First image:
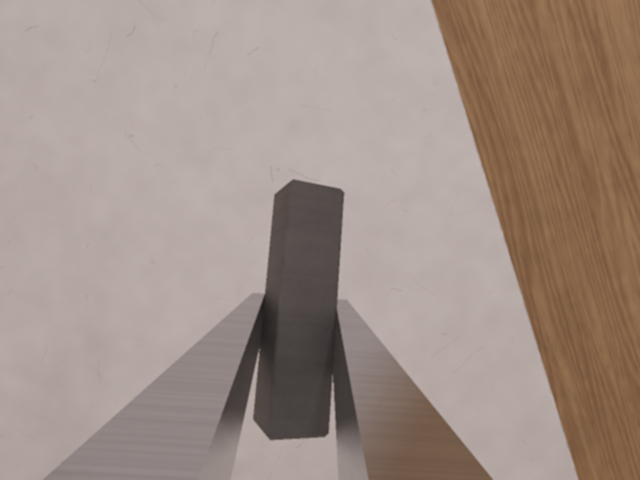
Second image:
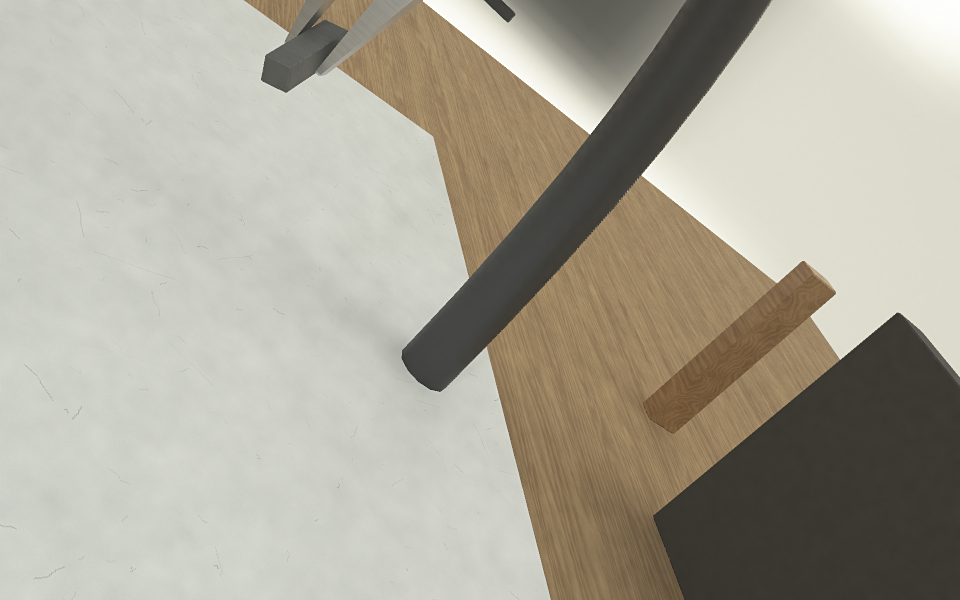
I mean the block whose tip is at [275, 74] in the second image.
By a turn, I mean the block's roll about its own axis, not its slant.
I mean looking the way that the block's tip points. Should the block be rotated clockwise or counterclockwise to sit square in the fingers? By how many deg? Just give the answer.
20° counterclockwise
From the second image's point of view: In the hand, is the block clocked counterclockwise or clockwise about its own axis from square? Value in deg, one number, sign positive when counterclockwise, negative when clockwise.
20
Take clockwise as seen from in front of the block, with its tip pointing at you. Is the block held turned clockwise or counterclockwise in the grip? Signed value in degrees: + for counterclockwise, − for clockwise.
20
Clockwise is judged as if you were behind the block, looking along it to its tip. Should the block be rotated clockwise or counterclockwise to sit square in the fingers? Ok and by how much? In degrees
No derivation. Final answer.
20° counterclockwise
